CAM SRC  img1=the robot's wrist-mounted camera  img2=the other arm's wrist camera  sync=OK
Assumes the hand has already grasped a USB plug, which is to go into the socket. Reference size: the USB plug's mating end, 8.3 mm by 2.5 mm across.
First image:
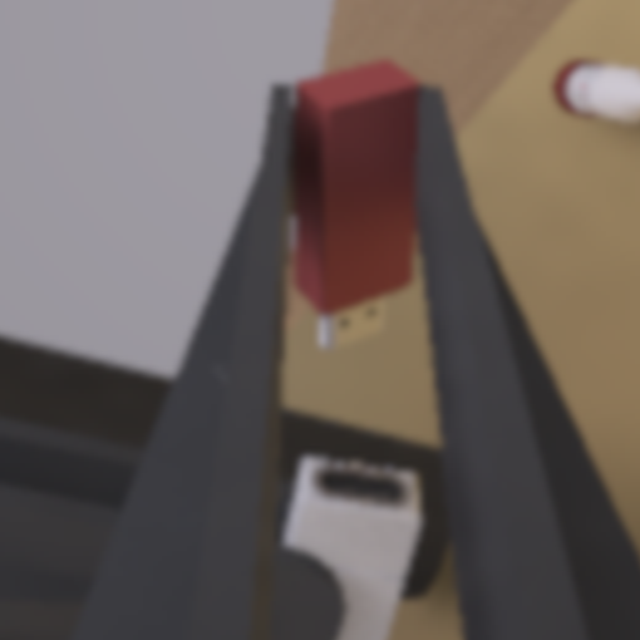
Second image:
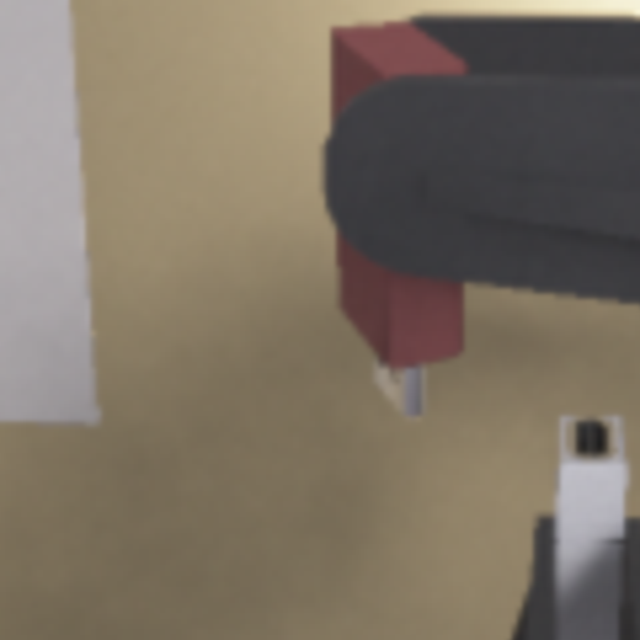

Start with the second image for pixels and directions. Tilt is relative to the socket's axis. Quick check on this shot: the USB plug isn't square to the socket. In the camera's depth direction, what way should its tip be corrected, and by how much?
Toward the camera, 11°
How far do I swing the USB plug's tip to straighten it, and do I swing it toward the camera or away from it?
11°, toward the camera
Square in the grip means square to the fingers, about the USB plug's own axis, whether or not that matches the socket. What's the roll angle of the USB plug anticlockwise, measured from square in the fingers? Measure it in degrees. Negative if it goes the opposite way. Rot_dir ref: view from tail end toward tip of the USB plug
30
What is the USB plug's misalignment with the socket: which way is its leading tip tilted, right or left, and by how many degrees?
Left, 2 degrees
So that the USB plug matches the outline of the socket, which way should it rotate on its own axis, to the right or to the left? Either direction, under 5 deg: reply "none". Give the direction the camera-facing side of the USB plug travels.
left
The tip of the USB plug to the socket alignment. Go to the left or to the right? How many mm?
18.6 mm right
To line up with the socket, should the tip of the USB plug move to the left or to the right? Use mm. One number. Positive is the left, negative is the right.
-18.6
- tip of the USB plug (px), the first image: (351, 335)
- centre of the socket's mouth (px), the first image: (361, 485)
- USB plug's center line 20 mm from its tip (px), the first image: (355, 190)
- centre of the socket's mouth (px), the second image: (591, 438)
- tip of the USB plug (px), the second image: (400, 396)
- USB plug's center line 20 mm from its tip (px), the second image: (398, 202)
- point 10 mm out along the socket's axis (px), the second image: (594, 343)
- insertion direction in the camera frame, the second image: [-0.02, 0.90, 0.43]
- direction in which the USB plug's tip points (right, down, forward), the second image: [-0.08, 0.81, 0.58]
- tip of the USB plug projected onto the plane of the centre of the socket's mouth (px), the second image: (402, 442)
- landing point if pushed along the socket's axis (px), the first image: (343, 368)
